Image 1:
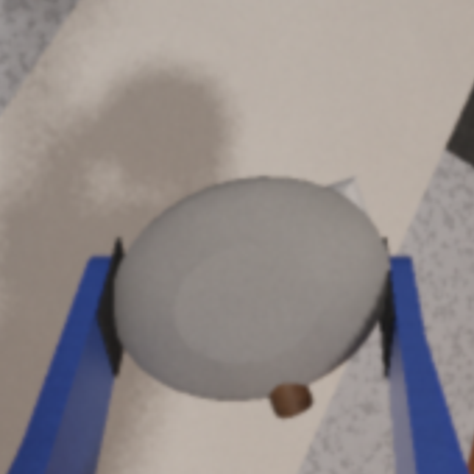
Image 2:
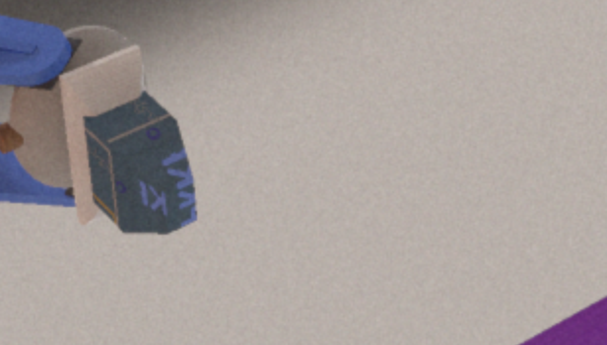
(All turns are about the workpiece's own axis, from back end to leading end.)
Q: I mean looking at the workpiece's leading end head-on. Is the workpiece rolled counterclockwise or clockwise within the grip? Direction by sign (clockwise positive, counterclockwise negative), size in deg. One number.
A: +19
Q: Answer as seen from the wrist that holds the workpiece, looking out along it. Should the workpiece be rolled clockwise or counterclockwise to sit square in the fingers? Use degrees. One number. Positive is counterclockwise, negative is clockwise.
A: -19
